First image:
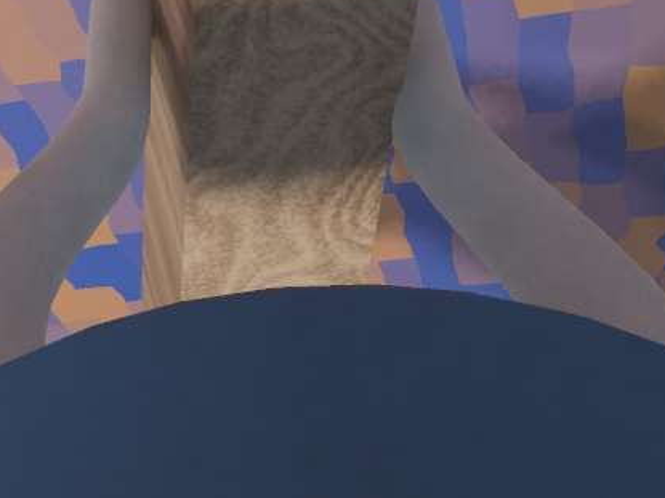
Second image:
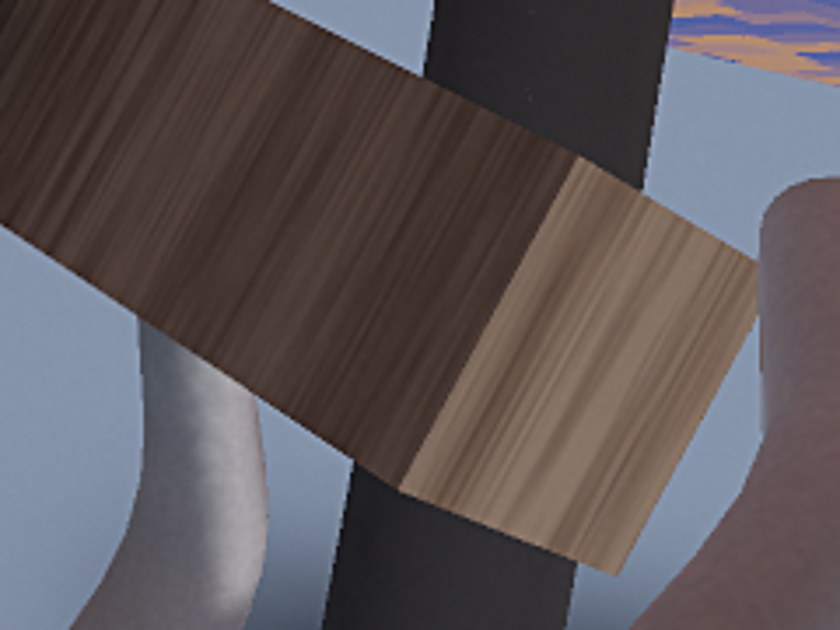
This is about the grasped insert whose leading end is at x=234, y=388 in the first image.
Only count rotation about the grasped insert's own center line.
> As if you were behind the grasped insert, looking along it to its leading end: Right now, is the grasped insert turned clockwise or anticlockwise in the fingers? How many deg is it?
12 deg anticlockwise
